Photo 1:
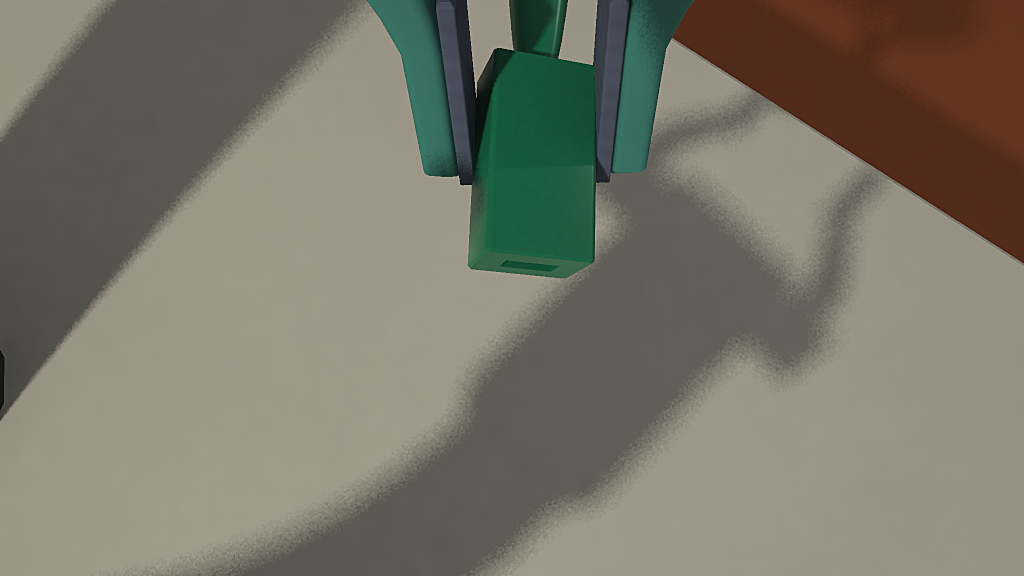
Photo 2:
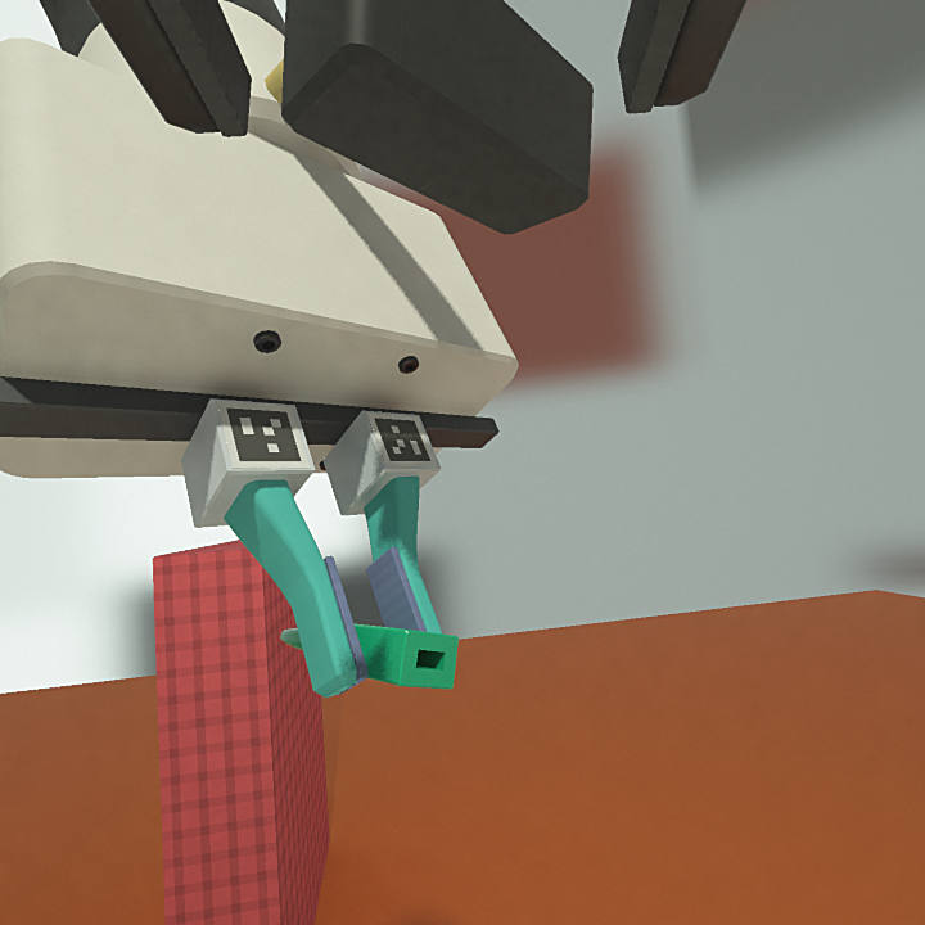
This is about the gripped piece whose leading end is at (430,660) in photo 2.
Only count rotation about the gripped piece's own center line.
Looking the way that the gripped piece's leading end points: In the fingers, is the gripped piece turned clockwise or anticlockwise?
Anticlockwise
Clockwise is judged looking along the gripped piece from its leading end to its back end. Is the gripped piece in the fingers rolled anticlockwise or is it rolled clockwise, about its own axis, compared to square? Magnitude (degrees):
Clockwise, 18.1°
